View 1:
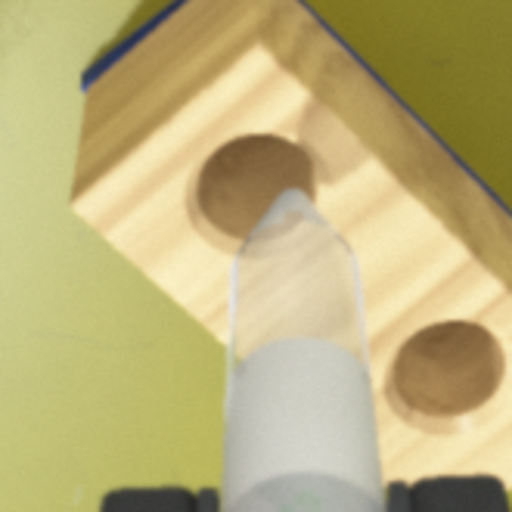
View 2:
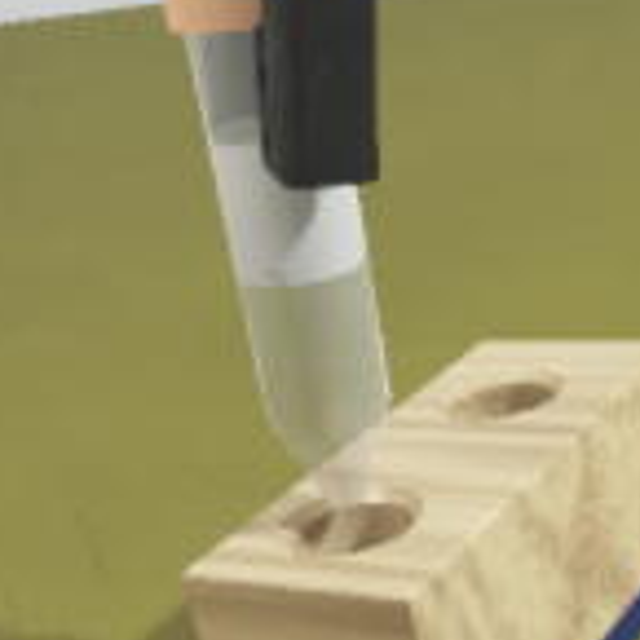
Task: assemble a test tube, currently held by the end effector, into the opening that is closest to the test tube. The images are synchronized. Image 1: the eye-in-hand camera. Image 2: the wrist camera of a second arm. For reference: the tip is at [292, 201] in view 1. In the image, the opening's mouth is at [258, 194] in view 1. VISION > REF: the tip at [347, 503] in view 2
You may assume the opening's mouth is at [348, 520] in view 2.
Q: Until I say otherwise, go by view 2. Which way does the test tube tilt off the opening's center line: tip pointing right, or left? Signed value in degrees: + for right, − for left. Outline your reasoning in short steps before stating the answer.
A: Tip at [347, 503]
50 mm back along its center line: [275, 126]
If it were straight, that would be at [252, 126]
The difference has a component of 22.6 px right
At about 8.59 px/mm, that's 22.6 / 8.59 = 2.6 mm
Its back end leans asin(2.6 / 50) = 3° that way, so its tip points left
Answer: -3
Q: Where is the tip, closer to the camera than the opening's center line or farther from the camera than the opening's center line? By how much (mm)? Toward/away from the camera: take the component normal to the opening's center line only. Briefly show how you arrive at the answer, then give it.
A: View 2: tip at [347, 503], opening at [348, 520]
View 1: tip at [292, 201], opening at [258, 194]
Let g be the gap along the axis, d the offset away from view 2's camera, and s the offset to the right in view 2
s ≈ 0.3 mm
In view 2 it looks 2.2 mm out along the axis: 0.91 g + 0.41 d = 2.2
In view 1 it looks 4.5 mm across the axis (right is positive): 0.97 d - 0.24 s = 4.5
Solving: g = 0.3 mm, d = 4.7 mm
Answer: farther, 4.7 mm
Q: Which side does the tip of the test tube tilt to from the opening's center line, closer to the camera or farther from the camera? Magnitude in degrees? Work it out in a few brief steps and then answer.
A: If it were straight, the test tube would be seen about 67° from end-on
It's seen about 63° from end-on
Its back end leans 67 - 63 = 4° closer to the camera, so its tip points farther from the camera
Answer: farther, 4°
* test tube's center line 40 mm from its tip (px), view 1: [301, 449]
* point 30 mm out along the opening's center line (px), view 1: [276, 356]
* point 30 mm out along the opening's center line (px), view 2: [293, 300]
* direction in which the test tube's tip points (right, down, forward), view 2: [0.12, 0.88, 0.47]
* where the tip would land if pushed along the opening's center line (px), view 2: [347, 506]
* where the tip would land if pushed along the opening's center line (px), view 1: [292, 200]
